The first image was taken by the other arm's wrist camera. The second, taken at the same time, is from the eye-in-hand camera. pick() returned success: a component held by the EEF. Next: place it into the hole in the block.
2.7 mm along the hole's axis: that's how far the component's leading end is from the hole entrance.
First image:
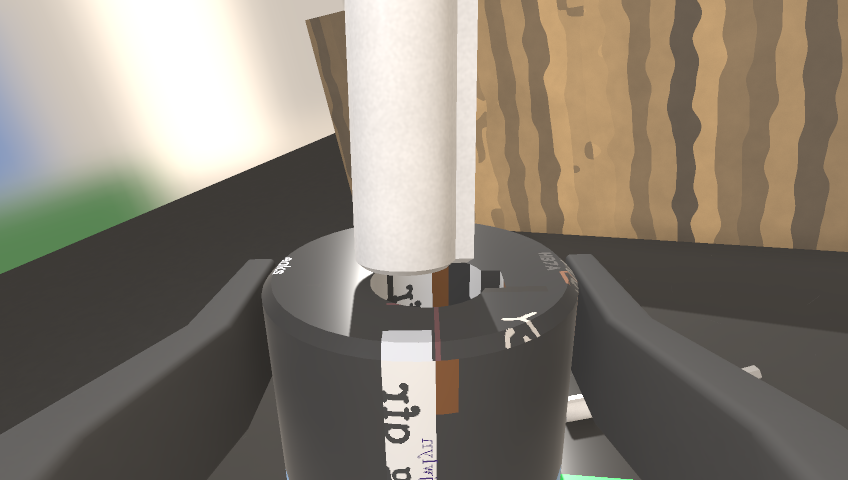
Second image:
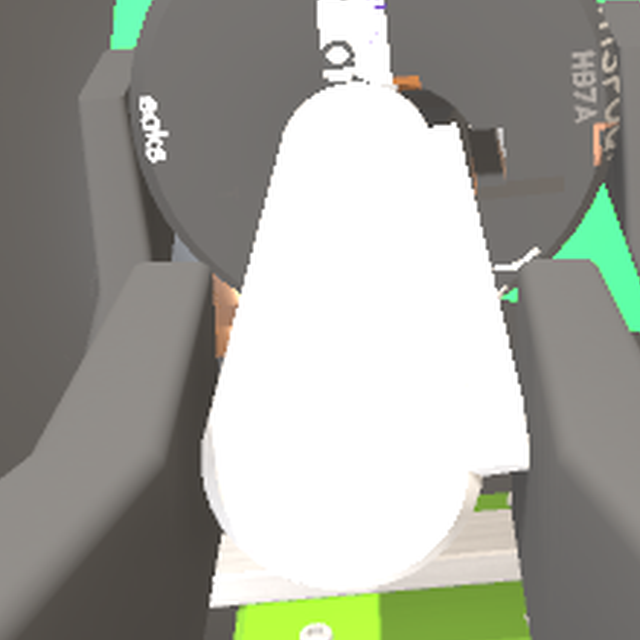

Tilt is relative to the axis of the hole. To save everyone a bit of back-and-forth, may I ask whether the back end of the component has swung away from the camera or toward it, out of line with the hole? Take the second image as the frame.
Toward
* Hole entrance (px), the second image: (393, 166)
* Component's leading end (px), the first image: (405, 262)
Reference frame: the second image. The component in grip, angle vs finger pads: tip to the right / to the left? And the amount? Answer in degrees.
0 deg
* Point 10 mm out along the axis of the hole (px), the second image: (394, 194)
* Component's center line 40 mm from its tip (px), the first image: (402, 51)
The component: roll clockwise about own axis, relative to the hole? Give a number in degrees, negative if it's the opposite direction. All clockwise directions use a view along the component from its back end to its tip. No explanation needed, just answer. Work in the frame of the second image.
-4
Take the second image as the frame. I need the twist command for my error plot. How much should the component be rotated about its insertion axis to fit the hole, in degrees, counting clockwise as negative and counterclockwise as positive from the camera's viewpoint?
-4°
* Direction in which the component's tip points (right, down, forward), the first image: [0.01, 0.97, 0.25]
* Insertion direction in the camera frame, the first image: [0.02, 0.94, 0.35]
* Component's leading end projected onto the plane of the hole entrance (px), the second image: (357, 150)
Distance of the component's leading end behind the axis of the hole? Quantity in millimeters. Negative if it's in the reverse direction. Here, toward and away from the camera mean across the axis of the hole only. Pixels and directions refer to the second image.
-2.3
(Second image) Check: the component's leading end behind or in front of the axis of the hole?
In front
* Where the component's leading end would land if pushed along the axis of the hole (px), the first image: (406, 274)
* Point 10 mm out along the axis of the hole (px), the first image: (427, 232)
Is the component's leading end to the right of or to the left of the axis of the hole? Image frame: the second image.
Left
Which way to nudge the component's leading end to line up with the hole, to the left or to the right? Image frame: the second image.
Right
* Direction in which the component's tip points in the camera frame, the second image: [-0.01, -0.28, 0.96]
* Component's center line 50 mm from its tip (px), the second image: (351, 275)
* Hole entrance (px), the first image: (428, 279)
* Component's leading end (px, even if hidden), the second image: (357, 157)
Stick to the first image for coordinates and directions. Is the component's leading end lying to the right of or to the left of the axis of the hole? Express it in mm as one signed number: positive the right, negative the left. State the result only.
-4.4
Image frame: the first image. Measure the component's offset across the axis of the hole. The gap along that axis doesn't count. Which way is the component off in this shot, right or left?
It's off to the left.
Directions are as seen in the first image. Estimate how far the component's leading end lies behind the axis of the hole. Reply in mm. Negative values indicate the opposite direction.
+2.9
